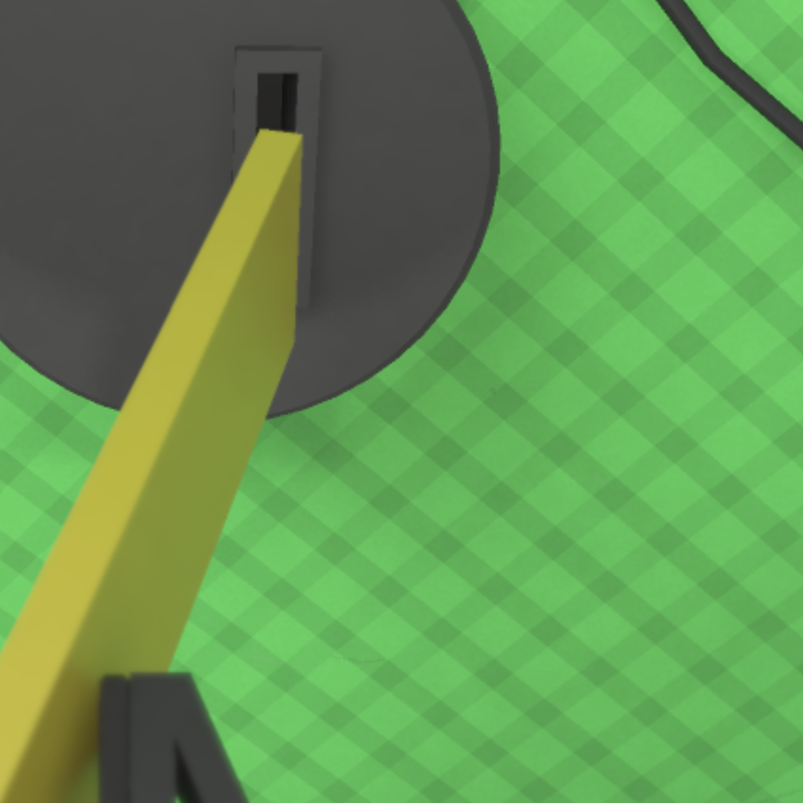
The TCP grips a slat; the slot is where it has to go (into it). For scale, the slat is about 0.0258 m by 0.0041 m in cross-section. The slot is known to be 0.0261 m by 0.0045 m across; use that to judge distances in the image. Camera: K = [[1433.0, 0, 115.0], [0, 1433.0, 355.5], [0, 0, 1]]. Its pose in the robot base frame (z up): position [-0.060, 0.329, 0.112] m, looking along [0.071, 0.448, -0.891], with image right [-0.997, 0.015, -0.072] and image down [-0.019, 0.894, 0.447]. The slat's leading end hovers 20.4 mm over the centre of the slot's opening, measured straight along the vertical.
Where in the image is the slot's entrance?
[273, 184]
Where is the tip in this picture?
[278, 240]
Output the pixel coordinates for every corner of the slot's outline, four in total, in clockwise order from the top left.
[257, 72], [298, 73], [288, 288], [251, 287]
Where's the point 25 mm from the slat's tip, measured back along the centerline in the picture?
[211, 397]
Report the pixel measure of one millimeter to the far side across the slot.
8.2
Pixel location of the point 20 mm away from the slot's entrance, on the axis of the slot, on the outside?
[279, 250]
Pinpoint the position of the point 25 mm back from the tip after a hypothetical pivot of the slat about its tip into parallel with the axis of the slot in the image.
[287, 348]
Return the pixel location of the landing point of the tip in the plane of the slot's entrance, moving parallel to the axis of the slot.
[273, 173]
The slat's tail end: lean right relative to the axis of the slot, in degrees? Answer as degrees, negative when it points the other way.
-16.5
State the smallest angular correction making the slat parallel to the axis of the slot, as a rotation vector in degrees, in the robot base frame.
[13, -15, 0]
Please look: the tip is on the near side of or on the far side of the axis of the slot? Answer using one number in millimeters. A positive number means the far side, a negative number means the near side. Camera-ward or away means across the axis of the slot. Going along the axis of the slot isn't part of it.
-1
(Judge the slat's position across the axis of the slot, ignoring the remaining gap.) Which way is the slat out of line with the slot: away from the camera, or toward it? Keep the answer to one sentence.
It is out of line toward the camera.
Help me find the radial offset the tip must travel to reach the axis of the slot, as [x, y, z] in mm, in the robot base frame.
[-0.1, 1.3, 0.0]
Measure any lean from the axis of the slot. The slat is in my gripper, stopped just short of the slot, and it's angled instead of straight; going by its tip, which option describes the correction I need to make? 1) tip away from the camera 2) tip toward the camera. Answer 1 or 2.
1
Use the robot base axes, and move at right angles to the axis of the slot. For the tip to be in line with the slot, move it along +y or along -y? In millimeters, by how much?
+y, 1 mm
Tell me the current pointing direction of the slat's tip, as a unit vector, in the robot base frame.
[-0.26, -0.23, -0.94]
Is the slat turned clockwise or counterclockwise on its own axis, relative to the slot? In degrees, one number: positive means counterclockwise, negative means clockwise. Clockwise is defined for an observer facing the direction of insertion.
-0.7
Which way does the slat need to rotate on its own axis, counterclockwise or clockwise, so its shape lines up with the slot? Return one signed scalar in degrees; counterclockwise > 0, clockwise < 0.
+0.7
